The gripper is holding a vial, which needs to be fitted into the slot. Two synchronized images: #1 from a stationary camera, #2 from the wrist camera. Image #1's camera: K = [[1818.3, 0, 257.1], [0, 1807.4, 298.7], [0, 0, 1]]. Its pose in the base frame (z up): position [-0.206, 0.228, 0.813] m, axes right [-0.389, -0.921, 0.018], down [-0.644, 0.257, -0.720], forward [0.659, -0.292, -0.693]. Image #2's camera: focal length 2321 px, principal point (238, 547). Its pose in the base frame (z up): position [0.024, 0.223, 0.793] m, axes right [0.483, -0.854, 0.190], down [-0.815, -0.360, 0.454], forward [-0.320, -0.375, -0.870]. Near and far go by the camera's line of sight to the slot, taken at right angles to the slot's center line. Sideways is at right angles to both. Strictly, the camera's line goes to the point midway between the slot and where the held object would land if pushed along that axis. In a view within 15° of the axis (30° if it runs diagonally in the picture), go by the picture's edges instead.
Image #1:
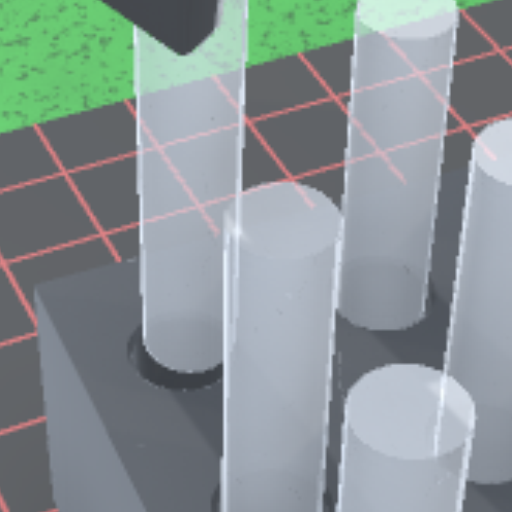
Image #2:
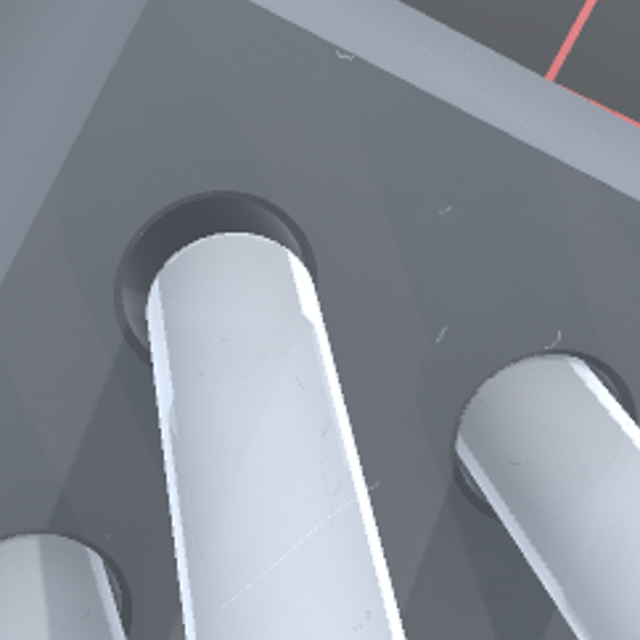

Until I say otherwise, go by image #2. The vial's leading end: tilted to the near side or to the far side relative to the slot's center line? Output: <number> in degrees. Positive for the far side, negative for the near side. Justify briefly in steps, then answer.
If it were straight, the vial would be seen about 24° from end-on
It's seen about 27° from end-on
Its tail end leans 27 - 24 = 3° to the far side, so its leading end points to the near side
So: -3
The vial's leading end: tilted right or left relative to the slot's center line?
Right
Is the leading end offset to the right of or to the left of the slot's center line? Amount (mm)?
0.5 mm right
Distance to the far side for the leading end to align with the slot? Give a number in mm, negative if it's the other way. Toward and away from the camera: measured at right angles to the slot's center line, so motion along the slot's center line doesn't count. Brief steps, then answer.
Image #2: leading end at (231, 304), slot at (216, 290)
Image #1: leading end at (189, 338), slot at (183, 349)
Let g be the gap along the axis, d the offset away from image #2's camera, and s the offset to the right in image #2
s ≈ 0.5 mm
In image #2 it looks 1.6 mm out along the axis: 0.4 g + 0.92 d = 1.6
In image #1 it looks 1.7 mm out along the axis: 0.7 g - 0.18 d + 0.69 s = 1.7
Solving: g = 2.1 mm, d = 0.8 mm
So: -0.8
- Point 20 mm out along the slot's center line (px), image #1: (182, 254)
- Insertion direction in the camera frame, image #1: [-0.02, 0.72, 0.69]
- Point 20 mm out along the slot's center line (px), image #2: (264, 383)
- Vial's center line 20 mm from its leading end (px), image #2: (253, 424)
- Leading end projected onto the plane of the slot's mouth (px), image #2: (226, 295)
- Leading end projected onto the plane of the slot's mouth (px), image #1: (189, 348)
